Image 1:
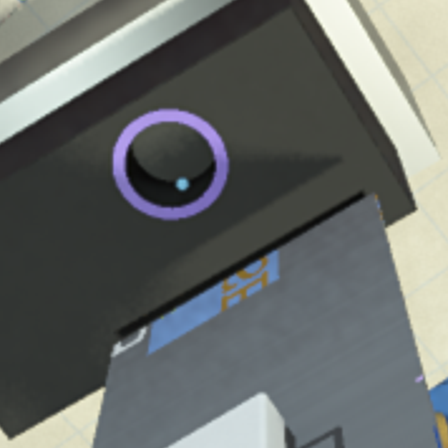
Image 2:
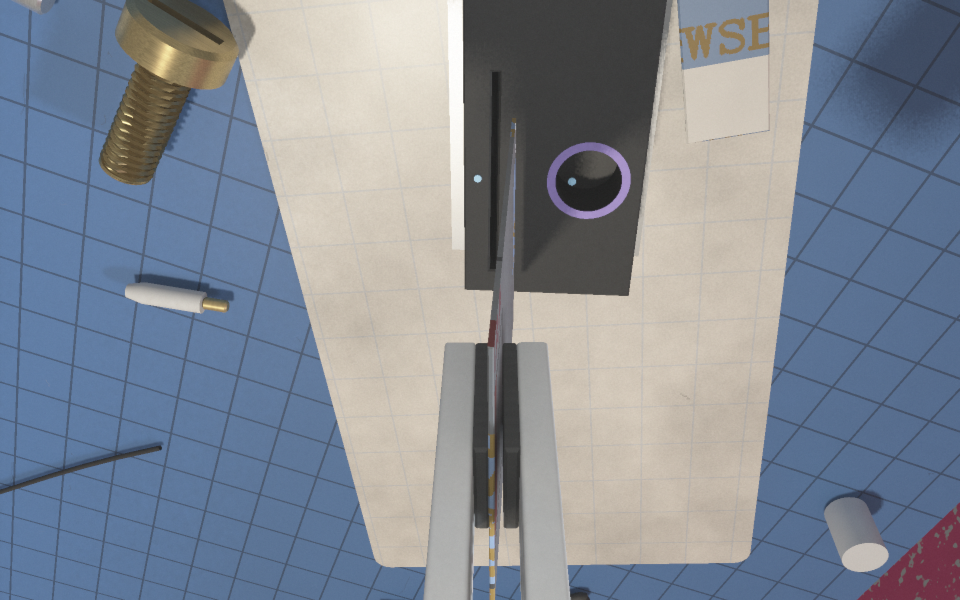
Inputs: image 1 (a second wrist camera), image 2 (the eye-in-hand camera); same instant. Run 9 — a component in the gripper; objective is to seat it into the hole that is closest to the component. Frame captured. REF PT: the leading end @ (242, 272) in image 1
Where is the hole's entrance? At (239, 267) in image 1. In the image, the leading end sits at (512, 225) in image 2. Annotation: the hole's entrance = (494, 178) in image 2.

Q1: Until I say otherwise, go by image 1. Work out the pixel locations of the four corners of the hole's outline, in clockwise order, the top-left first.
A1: (119, 331), (359, 193), (364, 201), (124, 338)
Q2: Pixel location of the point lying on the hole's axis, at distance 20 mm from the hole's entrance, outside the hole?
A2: (238, 316)
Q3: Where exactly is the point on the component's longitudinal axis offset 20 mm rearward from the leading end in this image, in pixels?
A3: (242, 326)
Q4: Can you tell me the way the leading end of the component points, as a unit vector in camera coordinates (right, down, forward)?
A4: [-0.01, -0.31, 0.95]
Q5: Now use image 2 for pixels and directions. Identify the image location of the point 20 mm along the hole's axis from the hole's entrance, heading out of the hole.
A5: (489, 214)
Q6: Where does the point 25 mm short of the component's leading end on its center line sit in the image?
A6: (508, 279)
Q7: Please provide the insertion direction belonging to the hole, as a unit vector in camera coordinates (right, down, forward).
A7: [0.07, -0.55, 0.83]
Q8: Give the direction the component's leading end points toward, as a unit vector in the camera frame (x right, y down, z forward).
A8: [0.07, -0.55, 0.83]
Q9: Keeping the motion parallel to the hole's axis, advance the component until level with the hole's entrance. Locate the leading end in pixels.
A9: (515, 194)
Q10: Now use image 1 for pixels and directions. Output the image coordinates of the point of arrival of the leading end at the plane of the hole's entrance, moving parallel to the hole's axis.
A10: (243, 233)
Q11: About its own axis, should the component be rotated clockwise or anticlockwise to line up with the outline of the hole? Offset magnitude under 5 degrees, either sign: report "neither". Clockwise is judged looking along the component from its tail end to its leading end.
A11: neither
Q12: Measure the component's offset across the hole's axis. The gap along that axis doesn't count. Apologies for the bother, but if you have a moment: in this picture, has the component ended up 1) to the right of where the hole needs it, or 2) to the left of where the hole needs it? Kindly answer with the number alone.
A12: 1
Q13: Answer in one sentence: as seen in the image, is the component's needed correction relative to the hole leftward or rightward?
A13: Its needed correction is leftward.
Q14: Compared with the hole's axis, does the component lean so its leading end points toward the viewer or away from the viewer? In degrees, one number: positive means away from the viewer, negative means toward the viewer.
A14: 0
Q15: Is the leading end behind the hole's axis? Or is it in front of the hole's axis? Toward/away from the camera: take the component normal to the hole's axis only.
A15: In front
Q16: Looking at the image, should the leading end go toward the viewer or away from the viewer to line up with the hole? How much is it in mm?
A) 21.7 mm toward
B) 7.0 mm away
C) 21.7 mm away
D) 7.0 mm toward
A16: B
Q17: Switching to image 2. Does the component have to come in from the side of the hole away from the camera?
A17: Yes
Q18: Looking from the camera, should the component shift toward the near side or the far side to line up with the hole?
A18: Near side
